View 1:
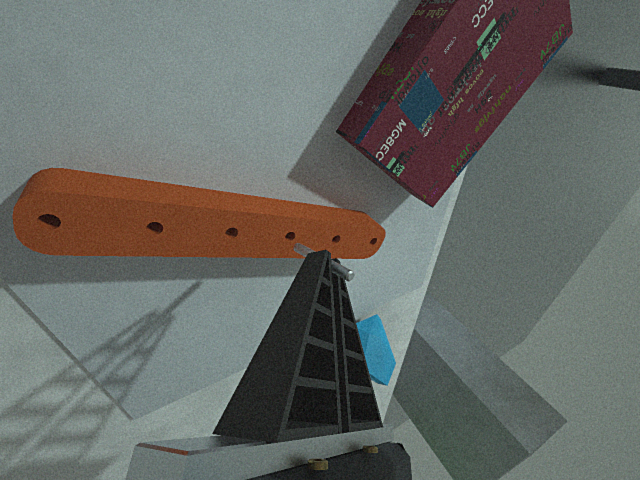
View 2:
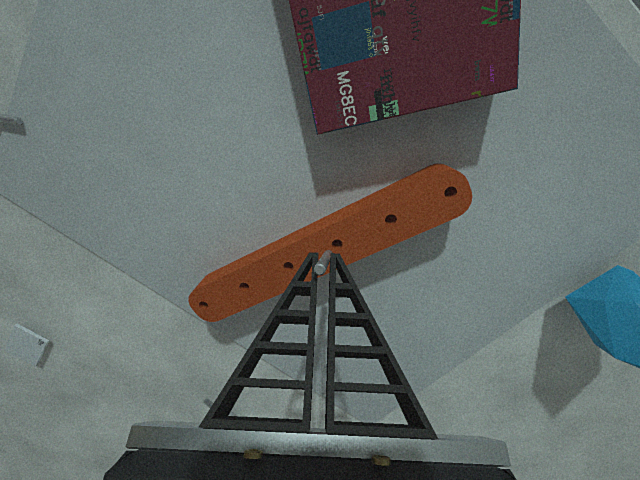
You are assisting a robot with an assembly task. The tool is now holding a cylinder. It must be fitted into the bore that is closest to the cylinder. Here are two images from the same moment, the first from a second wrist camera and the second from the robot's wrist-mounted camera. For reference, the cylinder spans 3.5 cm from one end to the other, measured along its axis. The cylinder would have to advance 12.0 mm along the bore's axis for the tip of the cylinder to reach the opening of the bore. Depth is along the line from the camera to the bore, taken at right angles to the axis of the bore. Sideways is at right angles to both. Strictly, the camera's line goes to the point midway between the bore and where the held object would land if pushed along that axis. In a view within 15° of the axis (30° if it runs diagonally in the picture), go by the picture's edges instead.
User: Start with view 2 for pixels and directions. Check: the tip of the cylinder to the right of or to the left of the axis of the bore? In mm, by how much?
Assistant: 4 mm left
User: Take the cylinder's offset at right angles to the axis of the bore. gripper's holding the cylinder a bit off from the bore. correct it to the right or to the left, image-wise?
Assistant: to the right
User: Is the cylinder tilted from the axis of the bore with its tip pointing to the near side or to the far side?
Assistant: Far side
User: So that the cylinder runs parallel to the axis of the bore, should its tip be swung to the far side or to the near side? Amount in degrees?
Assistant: 17 degrees to the near side
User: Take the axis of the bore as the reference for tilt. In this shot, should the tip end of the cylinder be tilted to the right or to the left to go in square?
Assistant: It should be tilted to the left.
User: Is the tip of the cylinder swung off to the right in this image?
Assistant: Yes.
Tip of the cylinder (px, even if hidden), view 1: [296, 246]
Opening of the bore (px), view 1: [290, 236]
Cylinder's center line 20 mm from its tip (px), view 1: [325, 262]
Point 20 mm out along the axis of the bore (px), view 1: [308, 261]
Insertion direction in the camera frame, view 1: [-0.47, -0.54, 0.69]
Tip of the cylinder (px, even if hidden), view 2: [328, 254]
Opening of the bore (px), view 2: [337, 244]
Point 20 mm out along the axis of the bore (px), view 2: [336, 263]
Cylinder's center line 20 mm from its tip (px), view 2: [323, 262]
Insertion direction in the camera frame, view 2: [0.08, -0.40, 0.92]
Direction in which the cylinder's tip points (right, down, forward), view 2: [0.12, -0.11, 0.99]
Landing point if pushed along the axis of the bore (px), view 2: [329, 243]
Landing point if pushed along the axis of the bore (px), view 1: [285, 232]
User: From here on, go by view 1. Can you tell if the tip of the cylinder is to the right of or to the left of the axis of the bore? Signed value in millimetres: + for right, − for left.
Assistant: -1
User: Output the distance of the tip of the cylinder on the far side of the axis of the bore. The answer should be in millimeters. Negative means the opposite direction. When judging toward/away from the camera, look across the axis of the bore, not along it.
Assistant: -4
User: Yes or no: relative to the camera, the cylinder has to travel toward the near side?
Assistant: No
